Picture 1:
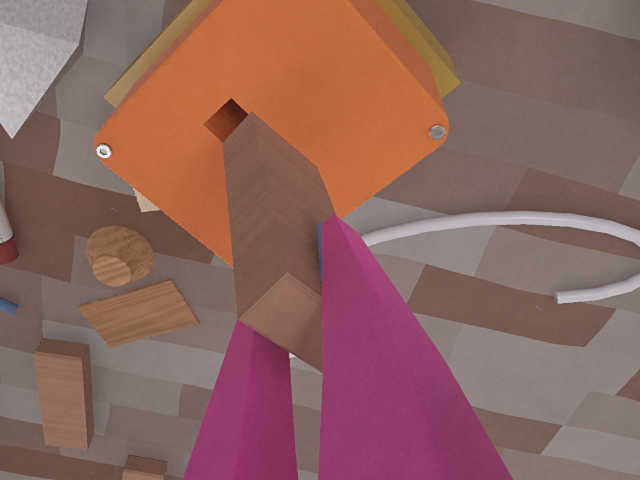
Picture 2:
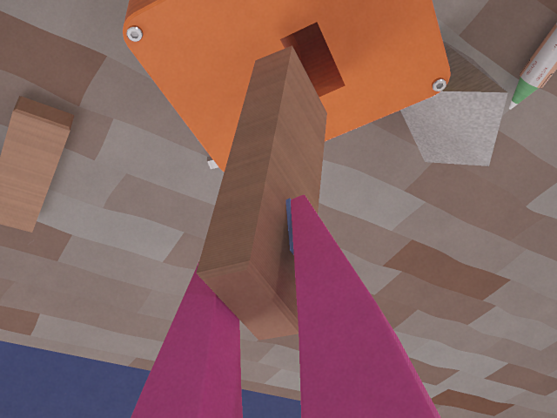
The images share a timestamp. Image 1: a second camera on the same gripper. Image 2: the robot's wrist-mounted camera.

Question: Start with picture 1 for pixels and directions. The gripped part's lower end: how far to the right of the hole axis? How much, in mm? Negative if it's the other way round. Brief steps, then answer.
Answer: Tip at [270, 153], hole at [248, 140]
Gap along the axis ≈ 14.0 mm
Pushed straight in, it lands at [274, 134]
Its miss has a component of 23.9 px right
Scale that way ≈ 3.03 px/mm
Offset = 23.9 / 3.03 = 7.9 mm
=> 7.9

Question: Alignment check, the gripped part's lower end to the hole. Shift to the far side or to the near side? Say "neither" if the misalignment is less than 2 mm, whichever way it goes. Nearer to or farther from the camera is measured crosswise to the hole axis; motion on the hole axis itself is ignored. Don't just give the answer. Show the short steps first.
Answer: Picture 1: tip at [270, 153], hole at [248, 140]
Picture 2: tip at [292, 85], hole at [314, 63]
Let g be the gap along the axis, d the offset away from picture 1's camera, and s the offset to the right in picture 1
s ≈ 7.9 mm
In picture 1 it looks 1.9 mm out along the axis: 0.46 g + 0.89 d - 0.04 s = 1.9
In picture 2 it looks 5.0 mm out along the axis: 0.53 g - 0.56 d - 0.64 s = 5.0
Solving: g = 14.0 mm, d = -4.7 mm
=> far side

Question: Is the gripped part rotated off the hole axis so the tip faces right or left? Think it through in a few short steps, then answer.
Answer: Tip at [270, 153]
50 mm back along its center line: [290, 233]
If it were straight, that would be at [251, 247]
The difference has a component of 34.7 px right
At about 4.06 px/mm, that's 34.7 / 4.06 = 8.5 mm
Its tail end leans asin(8.5 / 50) = 10° that way, so its tip points left
=> left

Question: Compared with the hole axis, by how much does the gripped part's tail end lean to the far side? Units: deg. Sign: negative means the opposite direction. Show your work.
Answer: Tip at [270, 153]
50 mm back along its center line: [290, 233]
If it were straight, that would be at [251, 247]
The difference has a component of 20.1 px to the near side
At about 3.3 px/mm, that's 20.1 / 3.3 = 6.1 mm
Its tail end leans asin(6.1 / 50) = 7° that way, so its tip points to the far side
=> -7
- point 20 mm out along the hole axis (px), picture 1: [240, 169]
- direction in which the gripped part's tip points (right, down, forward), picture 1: [-0.17, -0.51, 0.84]
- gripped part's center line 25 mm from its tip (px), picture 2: [284, 131]
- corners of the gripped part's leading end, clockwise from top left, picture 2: [260, 60], [290, 48], [322, 109], [294, 119]
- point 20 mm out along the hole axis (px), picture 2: [322, 95]
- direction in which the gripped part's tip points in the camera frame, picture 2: [0.12, -0.72, 0.69]
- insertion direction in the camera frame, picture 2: [-0.09, -0.71, 0.69]
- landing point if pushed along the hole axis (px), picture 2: [288, 63]

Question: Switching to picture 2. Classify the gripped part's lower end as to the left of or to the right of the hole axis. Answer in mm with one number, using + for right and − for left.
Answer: -8.9

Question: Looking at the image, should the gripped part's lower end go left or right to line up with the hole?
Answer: right
